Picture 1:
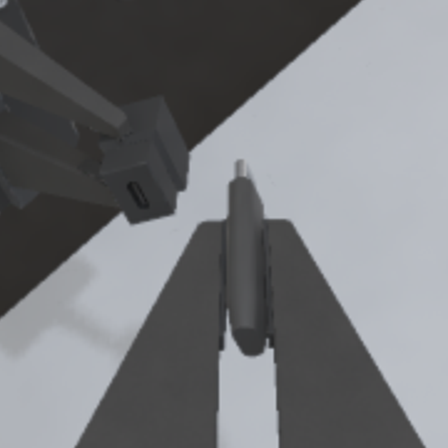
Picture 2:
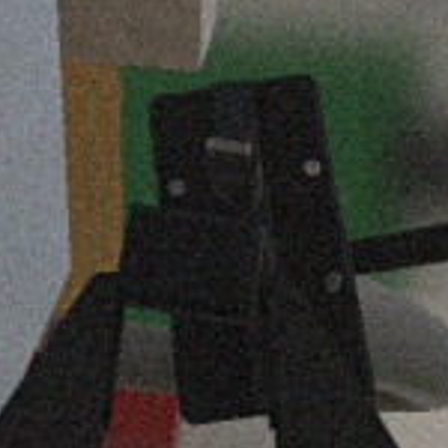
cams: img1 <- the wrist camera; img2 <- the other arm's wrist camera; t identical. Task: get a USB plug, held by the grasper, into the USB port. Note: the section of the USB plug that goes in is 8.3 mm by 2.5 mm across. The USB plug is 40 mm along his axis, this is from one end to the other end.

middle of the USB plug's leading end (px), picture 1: [245, 172]
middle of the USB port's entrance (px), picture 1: [138, 195]
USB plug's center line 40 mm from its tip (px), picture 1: [248, 340]
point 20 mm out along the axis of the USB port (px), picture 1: [124, 268]
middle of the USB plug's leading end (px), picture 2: [228, 146]
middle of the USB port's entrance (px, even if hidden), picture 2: [203, 280]
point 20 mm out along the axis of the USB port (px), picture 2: [214, 293]
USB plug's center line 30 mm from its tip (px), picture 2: [237, 186]
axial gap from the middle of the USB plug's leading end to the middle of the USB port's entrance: 1.4 mm
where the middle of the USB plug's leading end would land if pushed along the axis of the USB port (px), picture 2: [227, 143]
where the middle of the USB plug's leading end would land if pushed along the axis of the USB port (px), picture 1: [245, 168]
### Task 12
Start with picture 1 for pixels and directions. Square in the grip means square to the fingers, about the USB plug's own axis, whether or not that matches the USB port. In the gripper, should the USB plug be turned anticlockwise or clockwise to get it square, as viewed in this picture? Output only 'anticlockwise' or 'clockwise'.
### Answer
clockwise
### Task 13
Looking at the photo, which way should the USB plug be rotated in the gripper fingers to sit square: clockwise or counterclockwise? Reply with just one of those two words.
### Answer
clockwise
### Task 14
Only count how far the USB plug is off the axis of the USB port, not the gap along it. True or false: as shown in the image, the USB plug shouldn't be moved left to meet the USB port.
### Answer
False
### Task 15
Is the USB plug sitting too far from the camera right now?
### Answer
No
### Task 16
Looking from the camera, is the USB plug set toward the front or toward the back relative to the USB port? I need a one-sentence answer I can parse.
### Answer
It is set toward the front.
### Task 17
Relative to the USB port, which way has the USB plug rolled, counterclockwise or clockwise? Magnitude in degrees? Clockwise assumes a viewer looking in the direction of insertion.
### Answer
counterclockwise, 2°
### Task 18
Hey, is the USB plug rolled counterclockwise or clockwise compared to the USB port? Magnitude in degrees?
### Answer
counterclockwise, 2°
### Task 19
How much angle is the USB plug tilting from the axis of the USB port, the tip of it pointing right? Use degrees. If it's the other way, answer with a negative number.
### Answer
0
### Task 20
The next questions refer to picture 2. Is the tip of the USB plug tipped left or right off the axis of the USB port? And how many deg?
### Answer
0°
